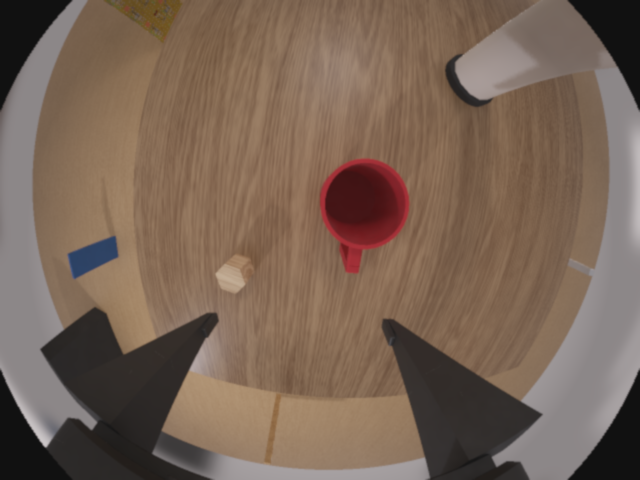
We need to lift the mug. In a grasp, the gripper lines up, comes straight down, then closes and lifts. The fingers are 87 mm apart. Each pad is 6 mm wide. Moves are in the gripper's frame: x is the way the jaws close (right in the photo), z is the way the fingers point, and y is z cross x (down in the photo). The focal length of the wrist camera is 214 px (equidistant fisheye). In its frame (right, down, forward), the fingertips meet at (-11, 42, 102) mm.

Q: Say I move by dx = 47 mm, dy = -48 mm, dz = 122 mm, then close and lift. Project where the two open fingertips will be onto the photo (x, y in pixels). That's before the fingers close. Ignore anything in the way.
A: (312, 204) and (397, 207)

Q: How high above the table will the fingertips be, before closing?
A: 61 mm

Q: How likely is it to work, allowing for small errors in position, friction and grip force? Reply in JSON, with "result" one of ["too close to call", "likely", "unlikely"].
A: {"result": "likely"}

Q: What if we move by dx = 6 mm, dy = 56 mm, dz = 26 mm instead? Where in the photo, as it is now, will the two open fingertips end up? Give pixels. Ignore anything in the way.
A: (254, 356) and (368, 359)

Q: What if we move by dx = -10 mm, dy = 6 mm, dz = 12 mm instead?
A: (213, 313) and (358, 320)
